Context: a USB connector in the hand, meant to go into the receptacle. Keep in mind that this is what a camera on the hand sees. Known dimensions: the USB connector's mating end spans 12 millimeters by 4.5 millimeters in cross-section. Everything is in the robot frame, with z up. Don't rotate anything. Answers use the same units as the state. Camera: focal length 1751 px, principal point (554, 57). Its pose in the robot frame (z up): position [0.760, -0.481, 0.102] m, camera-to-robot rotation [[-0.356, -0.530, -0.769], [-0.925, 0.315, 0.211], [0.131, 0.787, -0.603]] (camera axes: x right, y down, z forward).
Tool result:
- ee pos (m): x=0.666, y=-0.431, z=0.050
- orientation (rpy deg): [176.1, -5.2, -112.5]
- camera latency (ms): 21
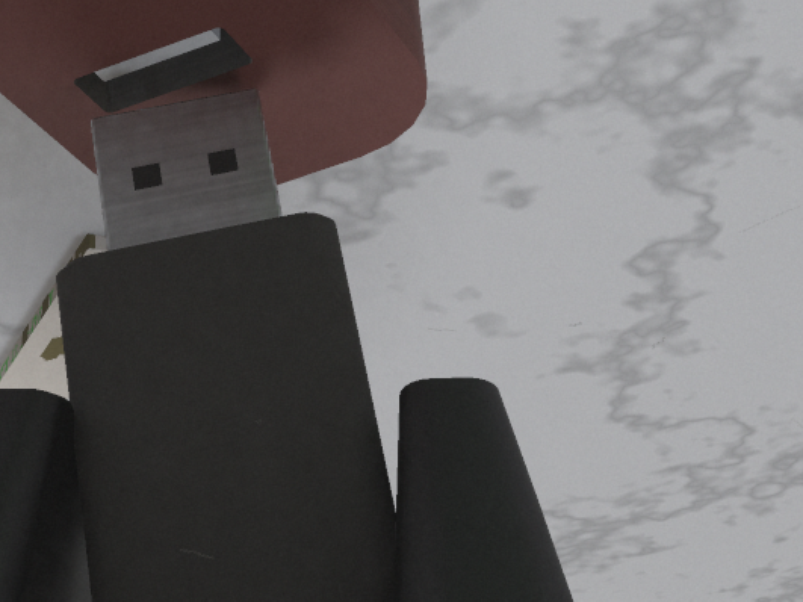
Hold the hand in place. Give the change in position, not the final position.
x=0.000, y=0.000, z=0.000

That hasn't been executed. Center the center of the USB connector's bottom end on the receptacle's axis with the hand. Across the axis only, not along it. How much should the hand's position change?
x=0.002, y=0.000, z=0.000
